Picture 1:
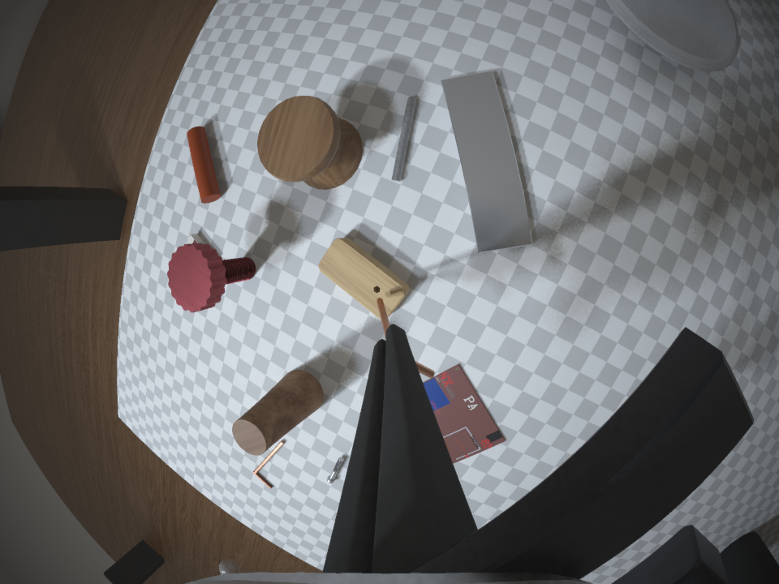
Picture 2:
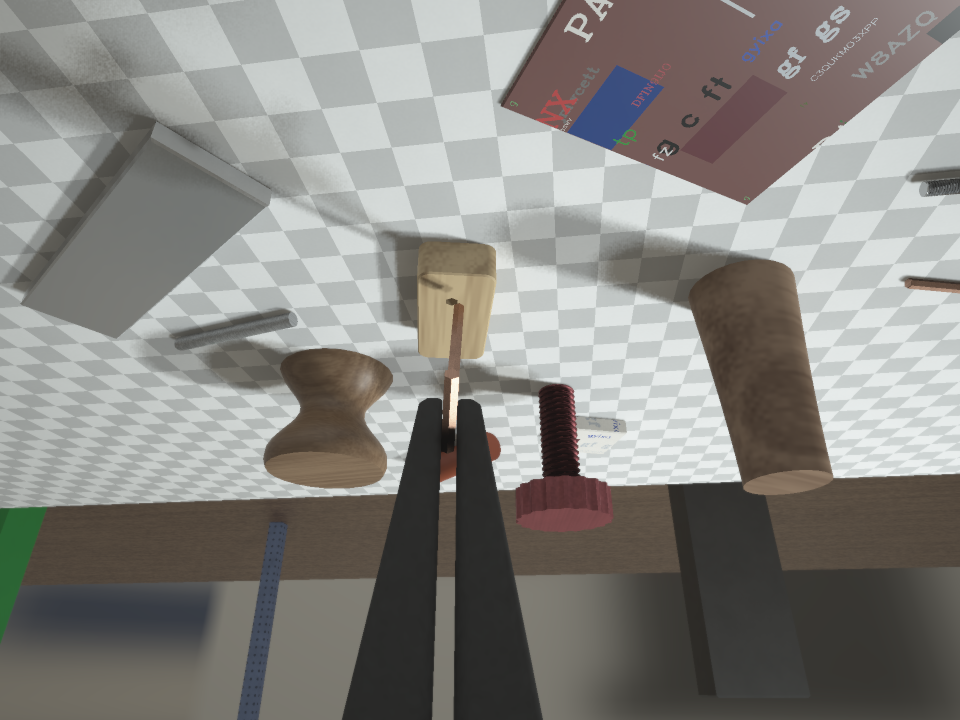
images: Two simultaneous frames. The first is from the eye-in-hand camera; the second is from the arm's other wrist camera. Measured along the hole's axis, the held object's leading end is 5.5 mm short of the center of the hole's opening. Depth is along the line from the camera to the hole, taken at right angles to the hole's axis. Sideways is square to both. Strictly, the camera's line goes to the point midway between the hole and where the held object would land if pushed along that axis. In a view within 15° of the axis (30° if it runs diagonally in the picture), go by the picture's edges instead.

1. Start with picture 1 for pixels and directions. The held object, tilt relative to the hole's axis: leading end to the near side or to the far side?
Far side

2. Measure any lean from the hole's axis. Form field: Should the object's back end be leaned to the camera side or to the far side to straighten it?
The back end should be leaned 12.3° to the far side.

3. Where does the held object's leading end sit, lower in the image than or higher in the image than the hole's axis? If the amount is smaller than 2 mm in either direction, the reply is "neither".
Lower

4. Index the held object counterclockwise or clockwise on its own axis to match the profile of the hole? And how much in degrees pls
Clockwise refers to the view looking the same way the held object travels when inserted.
Can't tell exactly from this view: somewhere between 19.0° clockwise and 13.0° counterclockwise. I'd look again from closer, or from another side.

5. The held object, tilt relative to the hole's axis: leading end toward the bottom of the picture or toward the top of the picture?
Up

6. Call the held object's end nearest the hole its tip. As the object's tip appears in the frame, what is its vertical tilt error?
Tip tilted up
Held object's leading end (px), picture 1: (379, 300)
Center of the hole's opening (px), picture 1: (376, 289)
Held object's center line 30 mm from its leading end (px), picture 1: (386, 325)
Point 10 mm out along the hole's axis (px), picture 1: (371, 292)
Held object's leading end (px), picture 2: (459, 307)
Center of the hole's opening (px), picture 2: (451, 301)
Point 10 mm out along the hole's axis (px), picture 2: (450, 329)
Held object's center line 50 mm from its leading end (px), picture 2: (449, 424)
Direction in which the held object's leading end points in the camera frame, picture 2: [0.02, -0.60, 0.80]
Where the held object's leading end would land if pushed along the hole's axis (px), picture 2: (459, 292)
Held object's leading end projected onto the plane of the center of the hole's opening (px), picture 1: (382, 298)

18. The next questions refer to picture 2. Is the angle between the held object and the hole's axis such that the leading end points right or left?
Right

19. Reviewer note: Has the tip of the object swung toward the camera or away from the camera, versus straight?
The tip has swung 24.2° away from the camera.

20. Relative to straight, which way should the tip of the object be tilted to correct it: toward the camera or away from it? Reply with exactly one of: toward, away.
toward
